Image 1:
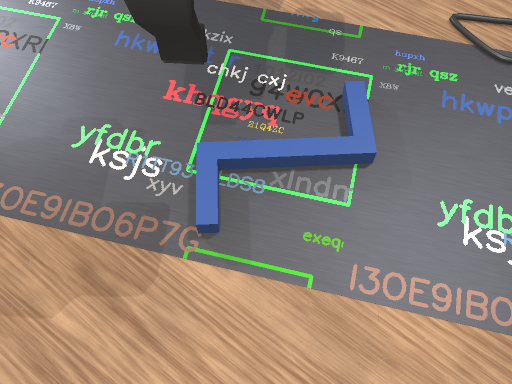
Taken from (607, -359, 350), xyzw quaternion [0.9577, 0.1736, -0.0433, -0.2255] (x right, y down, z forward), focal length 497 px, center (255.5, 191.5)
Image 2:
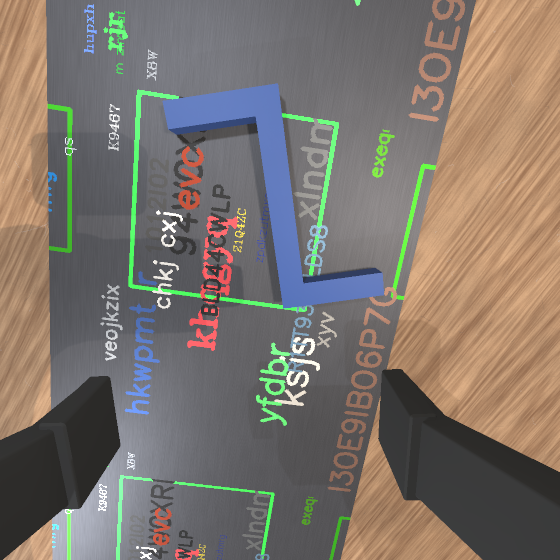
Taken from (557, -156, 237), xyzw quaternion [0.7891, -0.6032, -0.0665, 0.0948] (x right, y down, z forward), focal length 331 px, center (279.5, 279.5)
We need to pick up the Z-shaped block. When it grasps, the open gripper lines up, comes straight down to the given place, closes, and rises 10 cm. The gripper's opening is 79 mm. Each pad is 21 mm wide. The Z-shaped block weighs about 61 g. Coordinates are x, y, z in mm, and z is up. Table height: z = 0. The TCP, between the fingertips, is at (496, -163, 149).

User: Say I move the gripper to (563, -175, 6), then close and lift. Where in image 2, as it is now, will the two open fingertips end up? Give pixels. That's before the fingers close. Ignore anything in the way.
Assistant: (247, 201) and (364, 198)

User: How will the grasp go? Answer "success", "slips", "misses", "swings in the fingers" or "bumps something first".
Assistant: success

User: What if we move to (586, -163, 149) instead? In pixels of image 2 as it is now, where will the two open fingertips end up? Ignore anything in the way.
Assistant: (174, 93) and (501, 87)

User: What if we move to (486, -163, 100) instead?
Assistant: (163, 364) and (339, 360)
